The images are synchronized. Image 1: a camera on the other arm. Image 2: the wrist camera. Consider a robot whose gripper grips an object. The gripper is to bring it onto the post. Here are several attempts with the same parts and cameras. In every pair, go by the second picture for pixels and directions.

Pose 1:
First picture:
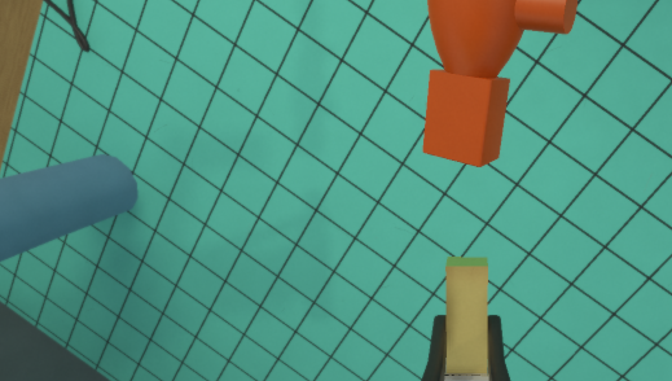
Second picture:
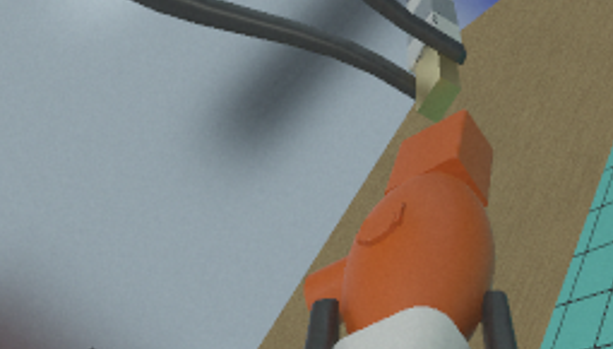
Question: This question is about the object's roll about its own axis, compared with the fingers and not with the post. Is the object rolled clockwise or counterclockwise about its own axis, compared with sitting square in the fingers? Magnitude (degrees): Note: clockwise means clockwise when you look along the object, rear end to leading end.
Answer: counterclockwise, 31 degrees
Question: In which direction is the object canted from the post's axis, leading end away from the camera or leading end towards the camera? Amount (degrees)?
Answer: towards, 2 degrees
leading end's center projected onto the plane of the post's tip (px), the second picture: [441, 95]
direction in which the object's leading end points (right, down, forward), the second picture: [0.11, -0.33, 0.94]

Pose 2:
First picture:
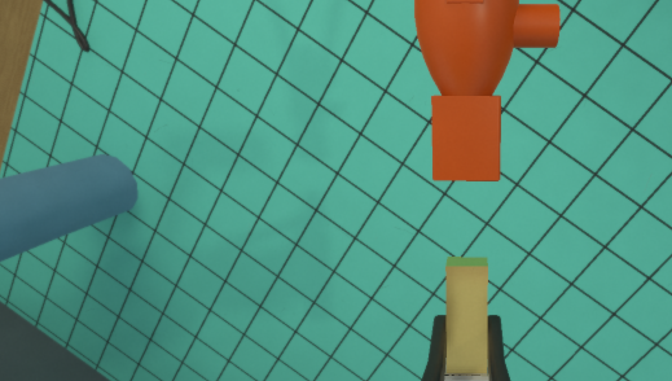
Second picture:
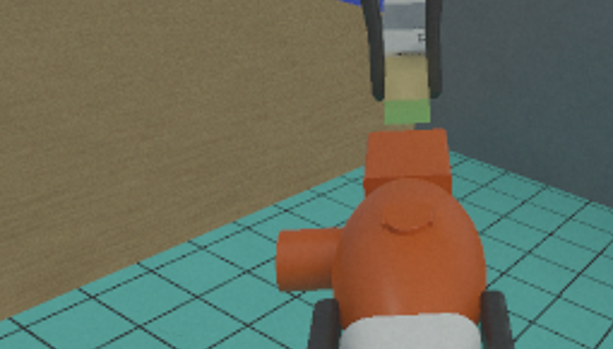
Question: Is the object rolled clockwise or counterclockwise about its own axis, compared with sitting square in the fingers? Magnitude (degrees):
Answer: 0 degrees
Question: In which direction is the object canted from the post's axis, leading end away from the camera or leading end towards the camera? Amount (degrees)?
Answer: 0 degrees
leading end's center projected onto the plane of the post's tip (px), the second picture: [407, 111]
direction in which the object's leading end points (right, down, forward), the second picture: [-0.05, -0.29, 0.96]
